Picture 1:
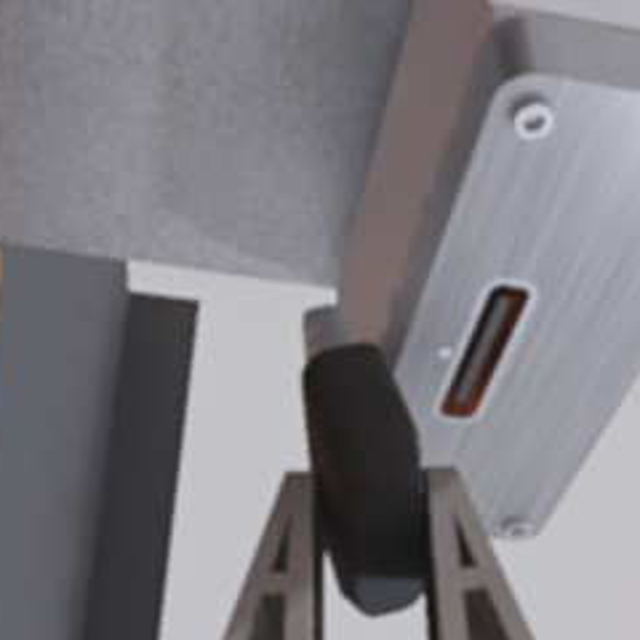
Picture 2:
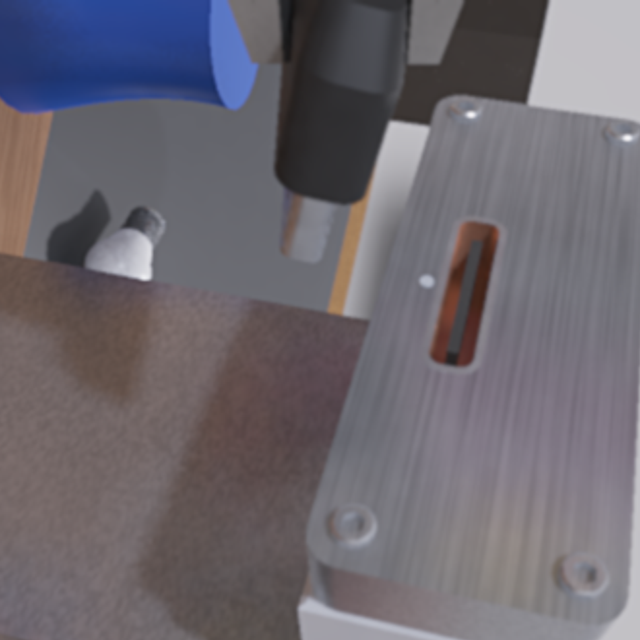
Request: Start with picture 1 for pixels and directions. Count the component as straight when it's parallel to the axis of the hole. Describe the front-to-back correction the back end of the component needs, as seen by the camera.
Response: Leaning away from the camera

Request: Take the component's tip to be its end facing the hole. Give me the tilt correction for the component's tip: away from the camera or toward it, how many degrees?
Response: Toward the camera, 2°

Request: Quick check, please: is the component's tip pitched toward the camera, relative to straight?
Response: No

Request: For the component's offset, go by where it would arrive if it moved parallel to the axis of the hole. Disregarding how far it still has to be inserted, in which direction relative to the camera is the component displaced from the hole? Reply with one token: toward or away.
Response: toward

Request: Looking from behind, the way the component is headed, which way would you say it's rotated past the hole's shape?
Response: Counterclockwise.

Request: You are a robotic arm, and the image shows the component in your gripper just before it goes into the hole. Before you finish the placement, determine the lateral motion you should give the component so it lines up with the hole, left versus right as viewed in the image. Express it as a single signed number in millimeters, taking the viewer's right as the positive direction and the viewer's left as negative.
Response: +23.5 mm

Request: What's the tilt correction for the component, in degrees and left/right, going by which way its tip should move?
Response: 15° right
